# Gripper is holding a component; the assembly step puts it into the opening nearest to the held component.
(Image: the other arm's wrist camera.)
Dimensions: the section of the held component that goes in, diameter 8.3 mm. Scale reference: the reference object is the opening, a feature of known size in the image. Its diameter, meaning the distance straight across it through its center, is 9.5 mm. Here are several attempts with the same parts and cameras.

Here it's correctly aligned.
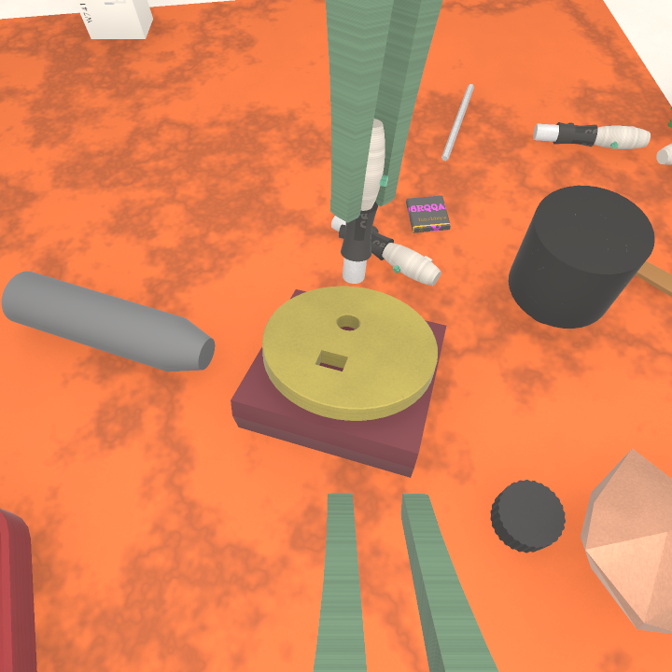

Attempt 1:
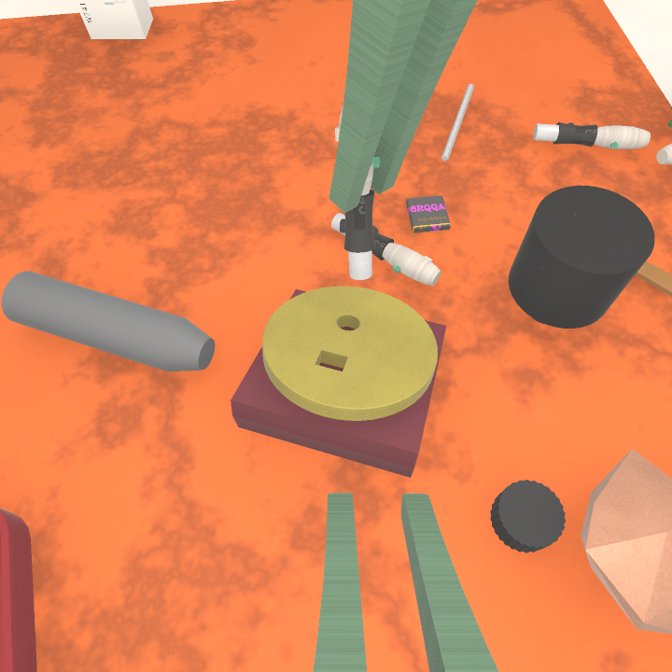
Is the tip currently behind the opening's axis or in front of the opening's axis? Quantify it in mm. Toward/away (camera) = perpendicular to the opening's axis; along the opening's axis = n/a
in front, 3.4 mm
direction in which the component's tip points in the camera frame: [0.06, 0.86, 0.51]

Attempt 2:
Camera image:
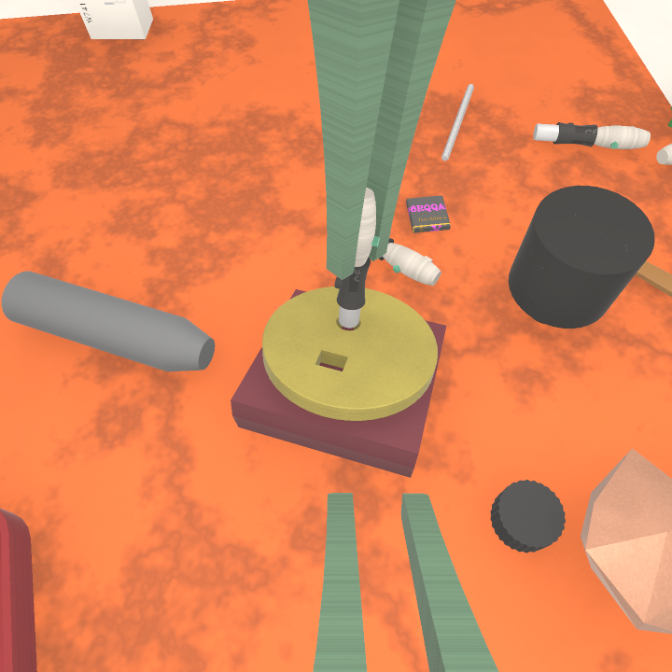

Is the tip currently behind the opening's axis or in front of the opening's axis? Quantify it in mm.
in front, 0.1 mm
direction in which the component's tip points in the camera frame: [-0.06, 0.71, 0.71]

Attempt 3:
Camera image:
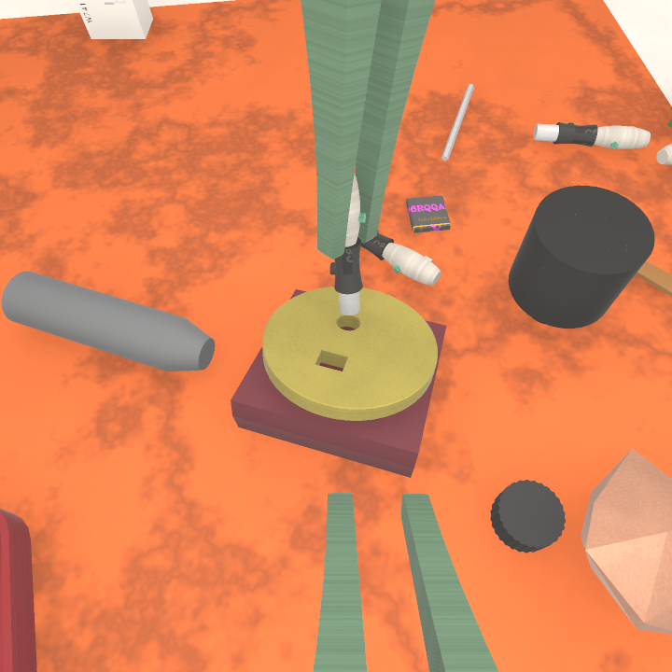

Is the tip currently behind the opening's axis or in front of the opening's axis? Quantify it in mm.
behind, 2.6 mm
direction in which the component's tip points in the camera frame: [0.07, 0.79, 0.60]
